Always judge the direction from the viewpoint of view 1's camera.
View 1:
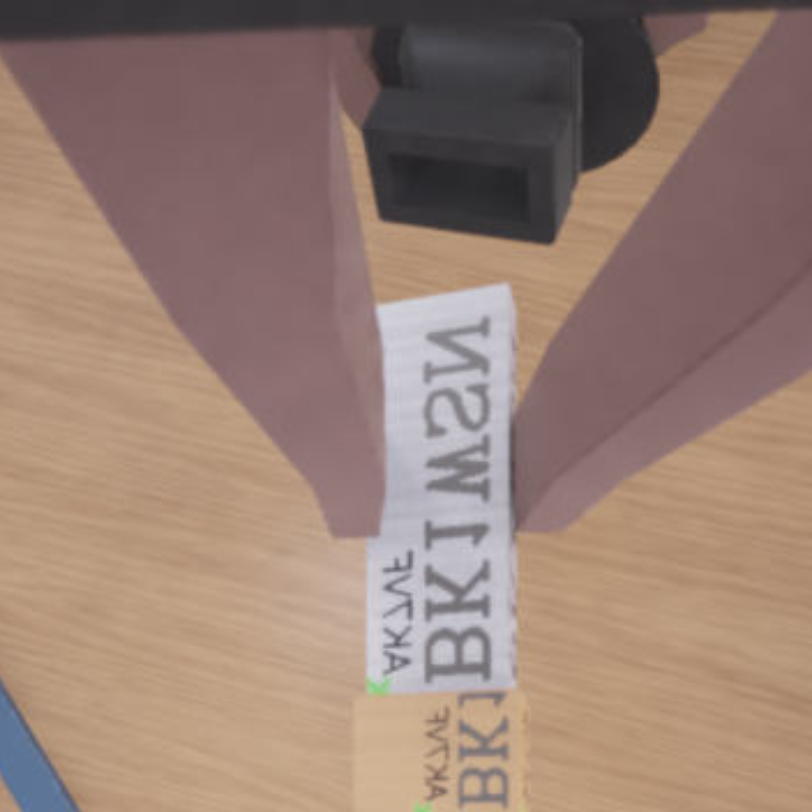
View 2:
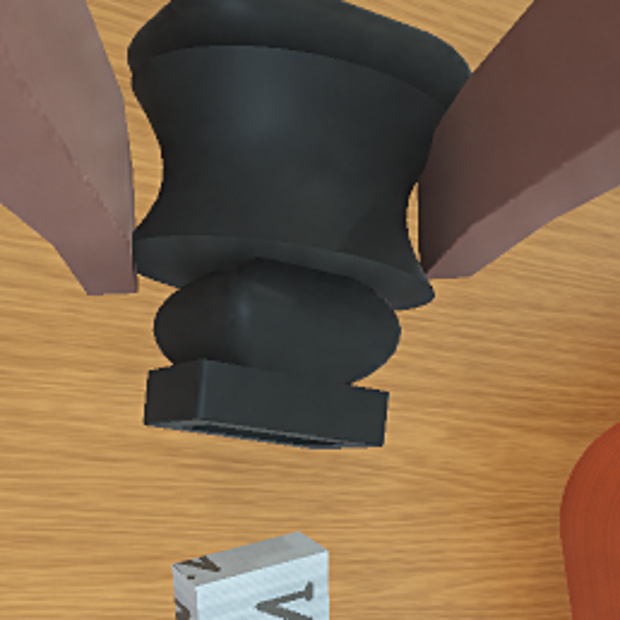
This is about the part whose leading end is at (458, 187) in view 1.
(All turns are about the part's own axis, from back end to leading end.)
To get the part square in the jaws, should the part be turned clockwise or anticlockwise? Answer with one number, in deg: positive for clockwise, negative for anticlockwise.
-27
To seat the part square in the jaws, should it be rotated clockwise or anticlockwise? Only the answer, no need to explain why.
Anticlockwise
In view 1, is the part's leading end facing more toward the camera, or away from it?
Toward
